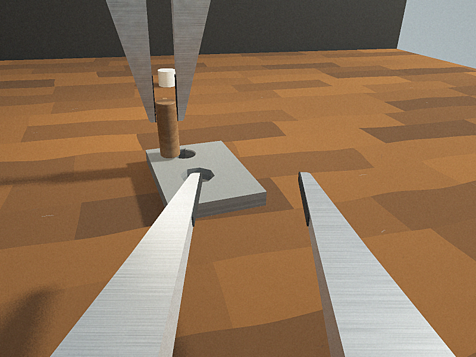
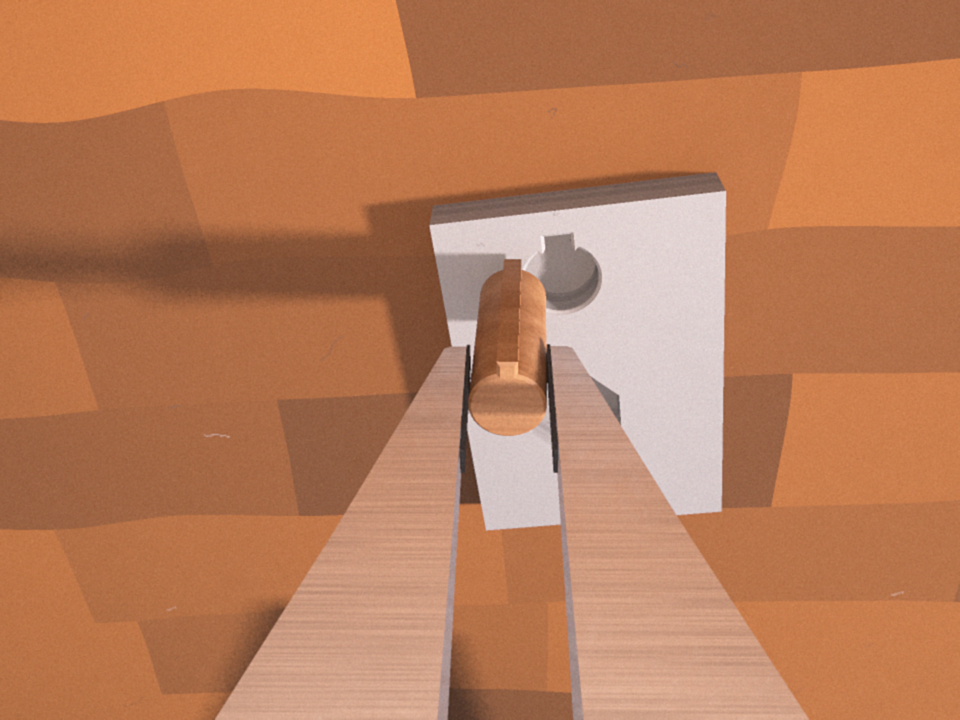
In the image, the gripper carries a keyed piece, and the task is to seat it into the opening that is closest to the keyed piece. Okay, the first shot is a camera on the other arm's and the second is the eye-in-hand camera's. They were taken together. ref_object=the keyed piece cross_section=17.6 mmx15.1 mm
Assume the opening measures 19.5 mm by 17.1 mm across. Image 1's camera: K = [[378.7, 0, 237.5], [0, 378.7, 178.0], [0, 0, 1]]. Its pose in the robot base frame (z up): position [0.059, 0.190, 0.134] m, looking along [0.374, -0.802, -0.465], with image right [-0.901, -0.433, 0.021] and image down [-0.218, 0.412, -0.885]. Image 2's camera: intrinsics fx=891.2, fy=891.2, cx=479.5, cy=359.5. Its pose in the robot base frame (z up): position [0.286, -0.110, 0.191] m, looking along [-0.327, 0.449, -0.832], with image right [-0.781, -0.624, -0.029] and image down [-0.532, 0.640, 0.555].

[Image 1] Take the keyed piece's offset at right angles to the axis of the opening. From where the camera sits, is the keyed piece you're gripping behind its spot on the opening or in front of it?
In front
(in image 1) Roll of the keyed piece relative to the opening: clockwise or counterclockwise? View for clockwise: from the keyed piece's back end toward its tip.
clockwise
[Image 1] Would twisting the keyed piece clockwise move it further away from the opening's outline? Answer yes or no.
Yes
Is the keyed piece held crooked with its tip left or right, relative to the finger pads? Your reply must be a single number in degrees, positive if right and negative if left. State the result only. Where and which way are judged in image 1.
2
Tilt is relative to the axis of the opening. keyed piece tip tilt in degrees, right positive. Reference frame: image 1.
2
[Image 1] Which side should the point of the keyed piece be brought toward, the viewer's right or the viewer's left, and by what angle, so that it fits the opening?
The viewer's left, 2°
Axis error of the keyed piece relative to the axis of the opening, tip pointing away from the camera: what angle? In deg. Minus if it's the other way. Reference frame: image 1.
0
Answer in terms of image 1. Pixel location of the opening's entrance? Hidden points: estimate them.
(184, 153)
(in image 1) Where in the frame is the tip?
(170, 154)
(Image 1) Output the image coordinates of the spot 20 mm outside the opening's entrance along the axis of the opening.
(183, 130)
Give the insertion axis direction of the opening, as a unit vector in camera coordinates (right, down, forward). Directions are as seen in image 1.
[-0.02, 0.88, 0.47]
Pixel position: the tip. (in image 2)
(512, 296)
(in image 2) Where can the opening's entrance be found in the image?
(561, 279)
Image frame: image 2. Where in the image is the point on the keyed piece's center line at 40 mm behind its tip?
(507, 399)
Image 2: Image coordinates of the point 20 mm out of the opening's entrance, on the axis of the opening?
(565, 325)
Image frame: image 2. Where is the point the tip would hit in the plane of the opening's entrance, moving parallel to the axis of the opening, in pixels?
(512, 292)
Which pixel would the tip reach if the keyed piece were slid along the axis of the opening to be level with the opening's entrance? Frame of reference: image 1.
(170, 156)
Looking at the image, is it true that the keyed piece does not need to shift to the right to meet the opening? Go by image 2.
No
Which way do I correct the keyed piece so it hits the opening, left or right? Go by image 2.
right
